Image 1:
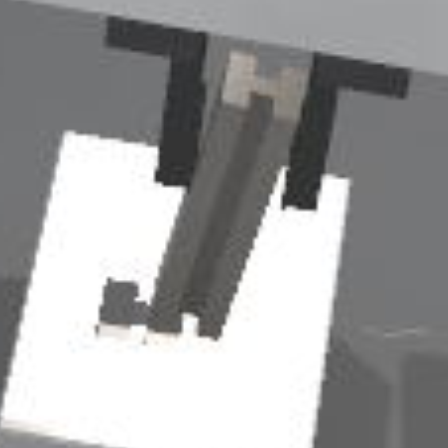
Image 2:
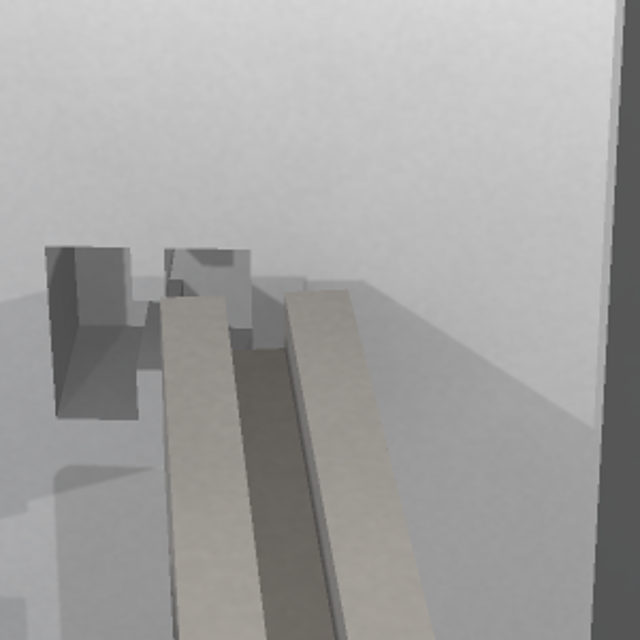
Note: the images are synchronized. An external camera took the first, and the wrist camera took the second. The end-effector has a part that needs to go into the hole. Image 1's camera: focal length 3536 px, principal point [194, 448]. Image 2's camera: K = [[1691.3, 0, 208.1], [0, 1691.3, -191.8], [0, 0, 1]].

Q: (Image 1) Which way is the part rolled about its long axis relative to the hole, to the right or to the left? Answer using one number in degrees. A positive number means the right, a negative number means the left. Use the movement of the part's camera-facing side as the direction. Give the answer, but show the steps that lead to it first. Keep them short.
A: Across its tip, its midline runs from [151, 296] to [224, 316]
Matched to the hole, that would run from [151, 296] to [224, 315]
So it's rolled about 1° to the left
Answer: -1

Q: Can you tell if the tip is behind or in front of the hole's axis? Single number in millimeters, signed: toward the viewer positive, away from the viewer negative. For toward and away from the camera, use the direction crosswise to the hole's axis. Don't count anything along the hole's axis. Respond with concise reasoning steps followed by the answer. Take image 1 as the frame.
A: Image 1: tip at [187, 306], hole at [141, 313]
Image 2: tip at [254, 375], hole at [151, 336]
Let g be the gap along the axis, d the offset away from image 1's camera, and s the offset to the right in image 1
s ≈ 8.0 mm
In image 1 it looks 2.5 mm out along the axis: 0.7 g + 0.71 d - 0.01 s = 2.5
In image 2 it looks 1.4 mm out along the axis: 0.59 g - 0.79 d - 0.17 s = 1.4
Solving: g = 4.1 mm, d = -0.4 mm
Answer: 0.4

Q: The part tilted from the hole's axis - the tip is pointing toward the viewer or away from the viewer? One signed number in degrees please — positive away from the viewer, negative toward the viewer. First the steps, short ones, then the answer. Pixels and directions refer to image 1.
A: If it were straight, the part would be seen about 45° from end-on
It's seen about 47° from end-on
Its rear end leans 47 - 45 = 2° away from the viewer, so its tip points toward the viewer
Answer: -2

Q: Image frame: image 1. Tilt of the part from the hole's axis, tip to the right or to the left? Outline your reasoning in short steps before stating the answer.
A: Tip at [187, 306]
50 mm back along its center line: [259, 101]
If it were straight, that would be at [219, 98]
The difference has a component of 39.8 px to the right
At about 5.94 px/mm, that's 39.8 / 5.94 = 6.7 mm
Its rear end leans asin(6.7 / 50) = 8° that way, so its tip points to the left
Answer: left
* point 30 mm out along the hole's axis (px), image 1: [158, 193]
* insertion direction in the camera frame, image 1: [-0.11, 0.67, 0.74]
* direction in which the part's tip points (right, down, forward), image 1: [-0.24, 0.66, 0.71]
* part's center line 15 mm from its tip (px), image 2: [274, 516]
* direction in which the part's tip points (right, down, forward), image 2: [-0.06, -0.28, 0.96]
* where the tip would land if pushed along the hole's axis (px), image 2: [257, 340]
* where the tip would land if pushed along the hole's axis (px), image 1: [185, 321]
